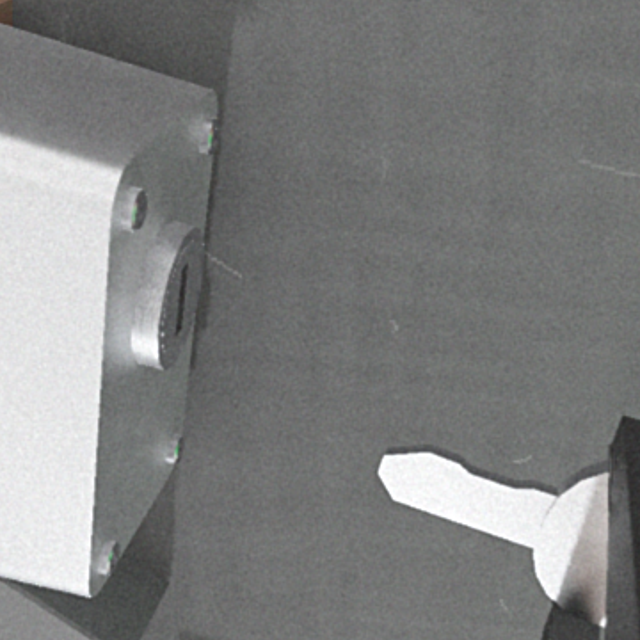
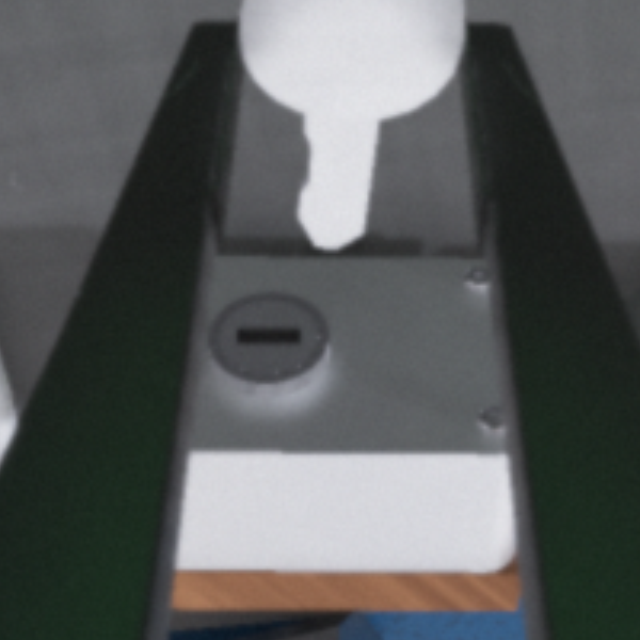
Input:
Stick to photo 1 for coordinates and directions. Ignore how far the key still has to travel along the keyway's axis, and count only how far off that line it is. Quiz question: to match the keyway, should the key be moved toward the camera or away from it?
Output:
Away from it
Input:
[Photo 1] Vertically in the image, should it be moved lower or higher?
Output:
Higher
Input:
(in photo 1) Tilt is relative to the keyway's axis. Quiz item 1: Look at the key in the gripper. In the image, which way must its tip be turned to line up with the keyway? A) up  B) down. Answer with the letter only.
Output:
B
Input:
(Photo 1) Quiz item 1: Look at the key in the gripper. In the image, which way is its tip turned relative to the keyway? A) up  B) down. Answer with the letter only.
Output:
A
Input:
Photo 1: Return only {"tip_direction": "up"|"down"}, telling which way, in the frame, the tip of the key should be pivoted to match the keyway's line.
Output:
{"tip_direction": "down"}
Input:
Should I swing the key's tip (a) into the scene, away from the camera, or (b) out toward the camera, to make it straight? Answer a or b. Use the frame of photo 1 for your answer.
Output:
a
